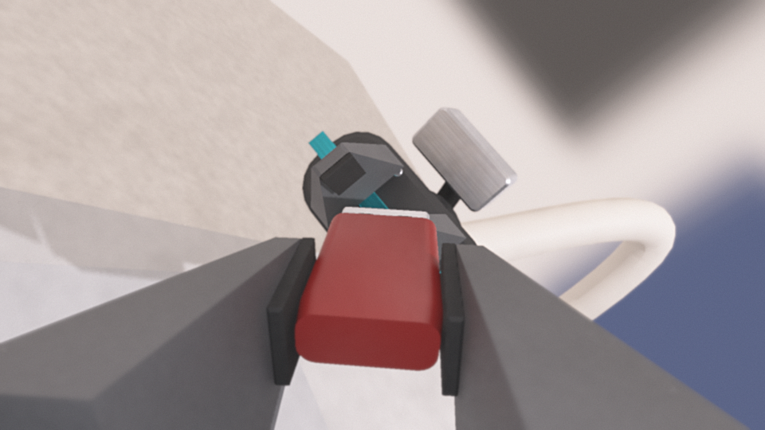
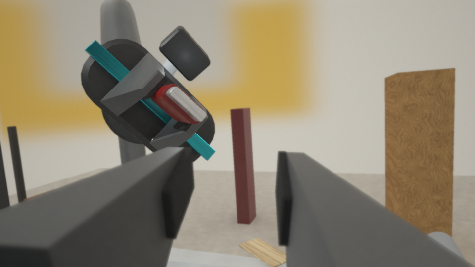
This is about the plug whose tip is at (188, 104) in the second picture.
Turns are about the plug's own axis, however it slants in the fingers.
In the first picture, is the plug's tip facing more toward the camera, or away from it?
away
